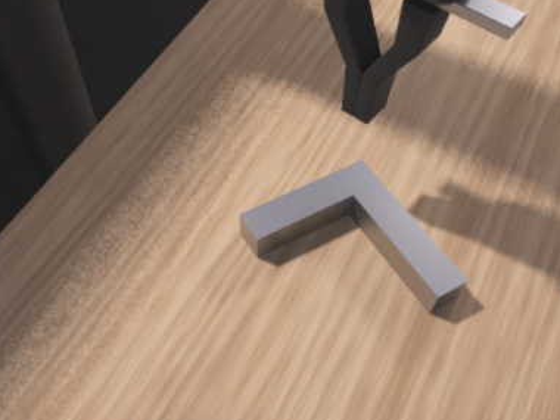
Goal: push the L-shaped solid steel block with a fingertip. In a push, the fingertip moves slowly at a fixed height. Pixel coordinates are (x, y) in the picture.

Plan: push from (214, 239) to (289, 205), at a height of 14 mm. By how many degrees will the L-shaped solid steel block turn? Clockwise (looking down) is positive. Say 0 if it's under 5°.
15
